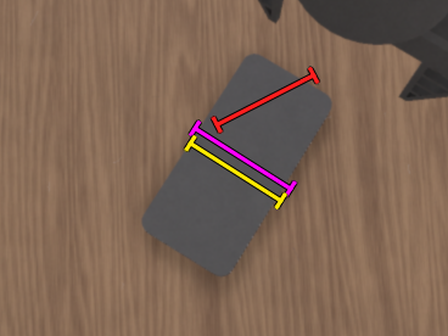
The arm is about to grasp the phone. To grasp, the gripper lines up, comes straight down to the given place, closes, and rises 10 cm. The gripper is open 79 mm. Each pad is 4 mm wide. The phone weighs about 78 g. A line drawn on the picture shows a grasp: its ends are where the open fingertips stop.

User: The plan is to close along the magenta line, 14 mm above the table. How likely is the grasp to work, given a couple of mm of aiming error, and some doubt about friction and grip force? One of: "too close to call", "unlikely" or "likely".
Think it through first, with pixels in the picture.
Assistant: Open fingertips: (195, 128) and (290, 188)
Way in: clear.
Between the pads: nothing. They close 5 mm short of it.
Answer: unlikely
